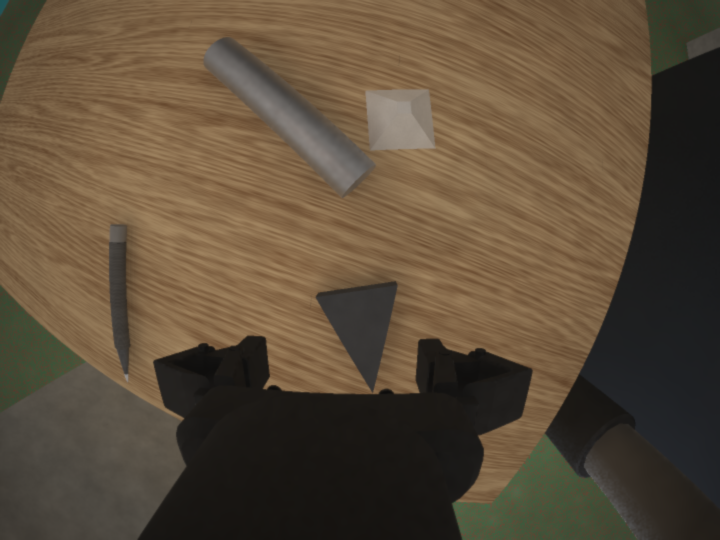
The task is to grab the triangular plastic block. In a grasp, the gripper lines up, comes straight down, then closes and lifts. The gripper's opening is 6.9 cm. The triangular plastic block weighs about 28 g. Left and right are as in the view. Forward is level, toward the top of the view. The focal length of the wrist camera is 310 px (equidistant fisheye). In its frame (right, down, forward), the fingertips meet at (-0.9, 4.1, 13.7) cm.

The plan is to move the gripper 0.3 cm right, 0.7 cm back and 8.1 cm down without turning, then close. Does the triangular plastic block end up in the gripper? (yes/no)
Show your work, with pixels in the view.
Open fingertips: (305, 320) and (402, 321)
Their height above the table: 0.4 cm
Way in: clear.
The fingers overlap it by 1.0 cm from their tips.
Width at the pads: 4.5 cm
Once gripped, the pads press on it about 20° from head-on.
Weight: about 28 g
Center of mass: (362, 325), 0.2 cm horizontally from the middle of where it's gripped
The pads can hold that.
Answer: yes

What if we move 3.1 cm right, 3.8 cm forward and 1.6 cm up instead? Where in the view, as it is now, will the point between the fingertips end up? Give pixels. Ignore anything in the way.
(419, 285)

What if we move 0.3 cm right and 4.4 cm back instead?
(349, 435)
